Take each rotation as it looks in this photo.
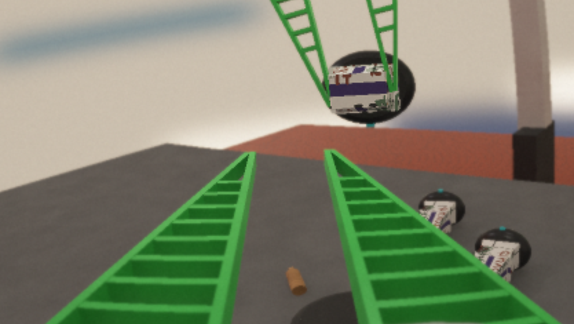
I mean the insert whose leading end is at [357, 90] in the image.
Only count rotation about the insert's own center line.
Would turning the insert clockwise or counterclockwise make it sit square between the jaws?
counterclockwise
